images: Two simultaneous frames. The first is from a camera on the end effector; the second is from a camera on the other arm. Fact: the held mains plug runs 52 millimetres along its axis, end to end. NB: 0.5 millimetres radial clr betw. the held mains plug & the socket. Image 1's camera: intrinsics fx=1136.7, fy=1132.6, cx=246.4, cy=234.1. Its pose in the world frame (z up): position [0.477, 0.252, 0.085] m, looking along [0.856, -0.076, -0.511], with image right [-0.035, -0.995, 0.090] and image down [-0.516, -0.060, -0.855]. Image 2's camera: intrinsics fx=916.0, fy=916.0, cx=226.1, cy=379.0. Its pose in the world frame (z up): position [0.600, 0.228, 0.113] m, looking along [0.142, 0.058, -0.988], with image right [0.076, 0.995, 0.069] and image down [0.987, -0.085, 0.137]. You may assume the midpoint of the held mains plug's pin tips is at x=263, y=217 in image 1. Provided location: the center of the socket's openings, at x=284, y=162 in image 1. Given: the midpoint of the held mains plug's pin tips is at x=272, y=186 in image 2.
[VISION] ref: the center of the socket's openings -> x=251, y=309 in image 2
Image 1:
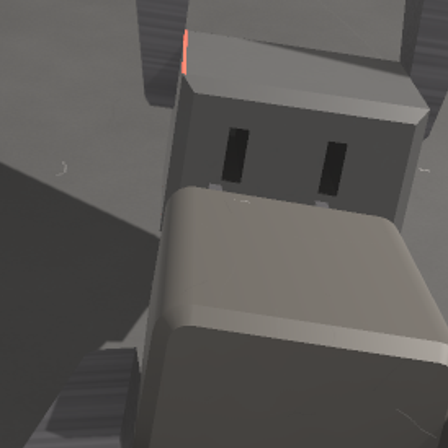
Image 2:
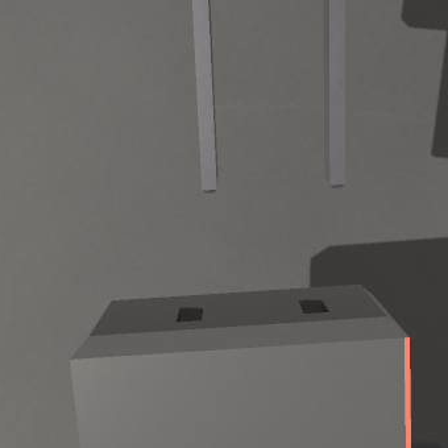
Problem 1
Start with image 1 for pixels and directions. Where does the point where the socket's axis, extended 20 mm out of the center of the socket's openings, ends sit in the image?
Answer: x=297, y=223
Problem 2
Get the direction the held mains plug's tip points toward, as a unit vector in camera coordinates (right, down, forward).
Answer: [-0.04, -0.32, 0.95]
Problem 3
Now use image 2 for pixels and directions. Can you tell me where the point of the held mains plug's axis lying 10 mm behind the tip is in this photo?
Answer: x=269, y=84
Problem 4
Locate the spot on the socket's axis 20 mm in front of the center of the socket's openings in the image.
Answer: x=239, y=108
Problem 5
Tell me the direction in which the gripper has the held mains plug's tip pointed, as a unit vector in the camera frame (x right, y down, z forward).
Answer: [0.04, 0.94, 0.35]
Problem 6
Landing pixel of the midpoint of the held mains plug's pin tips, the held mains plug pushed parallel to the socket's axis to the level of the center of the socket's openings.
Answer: x=278, y=302
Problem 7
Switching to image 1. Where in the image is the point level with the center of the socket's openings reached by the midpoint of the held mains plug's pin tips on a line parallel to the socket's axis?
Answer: x=257, y=180
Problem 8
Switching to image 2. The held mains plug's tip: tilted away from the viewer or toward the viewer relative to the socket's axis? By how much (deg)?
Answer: 5° away
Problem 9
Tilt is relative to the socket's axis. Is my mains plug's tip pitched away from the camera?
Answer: Yes.
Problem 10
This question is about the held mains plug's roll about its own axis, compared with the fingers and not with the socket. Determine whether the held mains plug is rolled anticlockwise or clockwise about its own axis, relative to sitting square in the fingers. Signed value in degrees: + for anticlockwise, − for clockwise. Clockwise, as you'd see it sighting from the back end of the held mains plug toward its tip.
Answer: -14
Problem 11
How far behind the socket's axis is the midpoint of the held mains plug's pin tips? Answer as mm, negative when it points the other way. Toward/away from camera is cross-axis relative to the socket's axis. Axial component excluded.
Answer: 3
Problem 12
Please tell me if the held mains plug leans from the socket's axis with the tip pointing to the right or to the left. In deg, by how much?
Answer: 1° left
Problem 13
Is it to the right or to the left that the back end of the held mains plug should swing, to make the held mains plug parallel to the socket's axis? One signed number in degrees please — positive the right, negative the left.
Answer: -1
